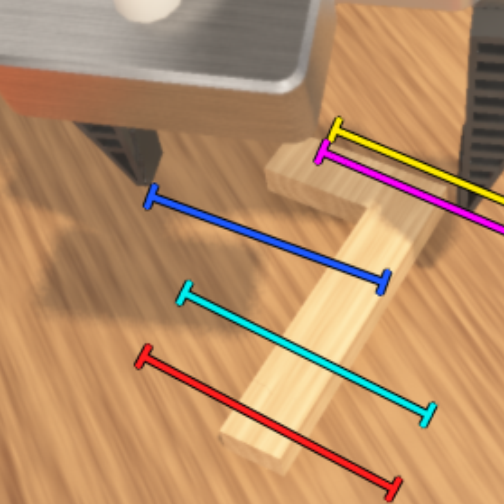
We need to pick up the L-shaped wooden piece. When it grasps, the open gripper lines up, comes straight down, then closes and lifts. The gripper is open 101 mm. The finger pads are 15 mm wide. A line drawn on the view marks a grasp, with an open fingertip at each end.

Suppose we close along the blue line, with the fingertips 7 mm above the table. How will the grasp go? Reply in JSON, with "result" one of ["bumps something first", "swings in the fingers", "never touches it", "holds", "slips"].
{"result": "bumps something first"}
